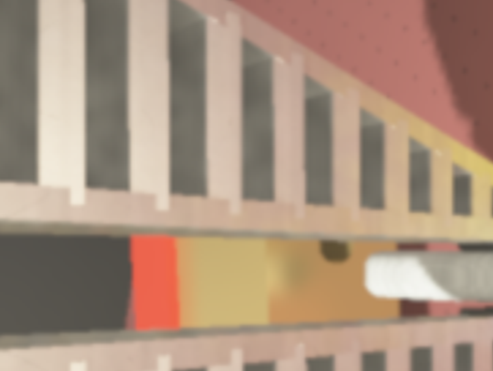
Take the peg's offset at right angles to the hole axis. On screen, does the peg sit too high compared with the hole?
No

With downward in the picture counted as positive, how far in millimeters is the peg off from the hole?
+7 mm

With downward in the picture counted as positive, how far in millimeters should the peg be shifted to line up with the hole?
-7 mm
